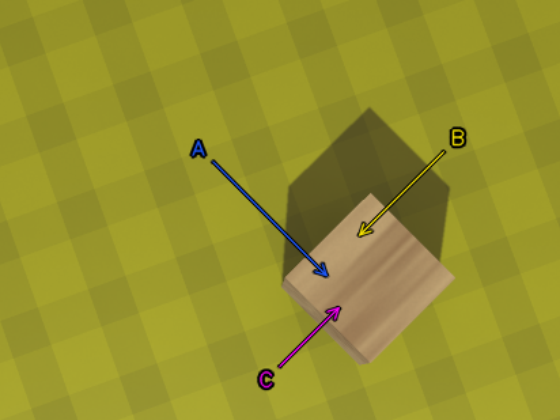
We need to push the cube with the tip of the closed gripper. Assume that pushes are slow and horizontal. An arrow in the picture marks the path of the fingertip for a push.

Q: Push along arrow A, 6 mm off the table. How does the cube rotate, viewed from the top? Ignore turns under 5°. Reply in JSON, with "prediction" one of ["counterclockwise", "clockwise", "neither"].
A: {"prediction": "counterclockwise"}
